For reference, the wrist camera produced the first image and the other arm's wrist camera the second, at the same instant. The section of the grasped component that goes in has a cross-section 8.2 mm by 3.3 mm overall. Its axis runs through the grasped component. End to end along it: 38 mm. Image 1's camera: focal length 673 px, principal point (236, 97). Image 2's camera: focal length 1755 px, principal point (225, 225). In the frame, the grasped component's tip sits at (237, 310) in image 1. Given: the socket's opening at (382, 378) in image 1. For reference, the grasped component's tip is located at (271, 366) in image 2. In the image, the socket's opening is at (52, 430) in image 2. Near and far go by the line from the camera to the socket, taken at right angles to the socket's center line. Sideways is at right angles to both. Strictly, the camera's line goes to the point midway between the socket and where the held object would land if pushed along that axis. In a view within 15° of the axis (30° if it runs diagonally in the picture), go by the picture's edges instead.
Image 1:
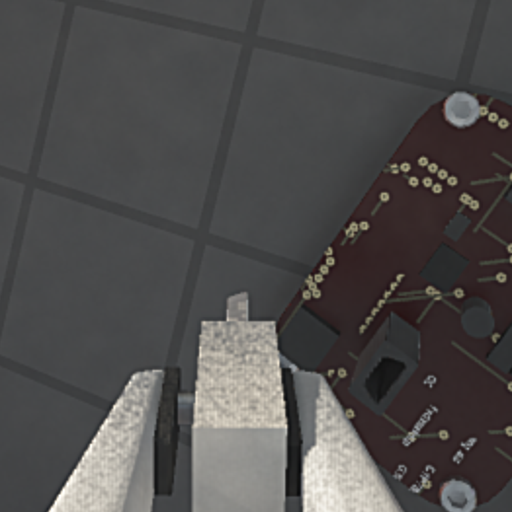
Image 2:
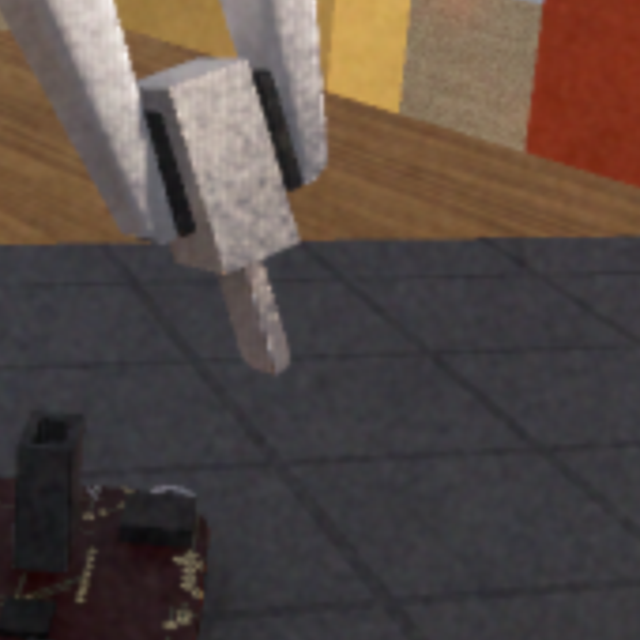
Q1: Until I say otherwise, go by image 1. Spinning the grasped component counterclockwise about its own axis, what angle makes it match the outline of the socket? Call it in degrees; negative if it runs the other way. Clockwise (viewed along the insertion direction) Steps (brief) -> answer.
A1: Across its tip, its midline runs from (229, 310) to (245, 310)
Matched to the socket, that would run from (230, 306) to (243, 314)
So it's rolled about 31° counterclockwise
Answer: -31

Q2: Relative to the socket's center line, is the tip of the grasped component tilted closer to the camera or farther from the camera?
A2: closer

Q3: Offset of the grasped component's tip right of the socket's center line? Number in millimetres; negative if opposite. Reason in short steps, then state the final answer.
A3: Tip at (237, 310), socket at (382, 378)
Gap along the axis ≈ 9.8 mm
Pushed straight in, it lands at (252, 294)
Its miss has a component of 154.2 px left
Scale that way ≈ 5.88 px/mm
Offset = 154.2 / 5.88 = 26.2 mm
Answer: -26.2

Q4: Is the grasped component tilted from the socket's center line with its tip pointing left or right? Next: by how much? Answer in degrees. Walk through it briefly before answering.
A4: Tip at (237, 310)
30 mm back along its center line: (238, 432)
If it were straight, that would be at (167, 381)
The difference has a component of 85.3 px right
At about 8.16 px/mm, that's 85.3 / 8.16 = 10.5 mm
Its back end leans asin(10.5 / 30) = 20° that way, so its tip points left
Answer: left, 20 deg
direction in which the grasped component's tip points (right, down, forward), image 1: [-0.01, -0.19, 0.98]
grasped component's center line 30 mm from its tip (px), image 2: (201, 135)
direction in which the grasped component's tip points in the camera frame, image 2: [0.28, 0.93, 0.23]
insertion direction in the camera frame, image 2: [-0.07, 0.96, 0.27]
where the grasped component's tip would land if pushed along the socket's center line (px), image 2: (264, 440)
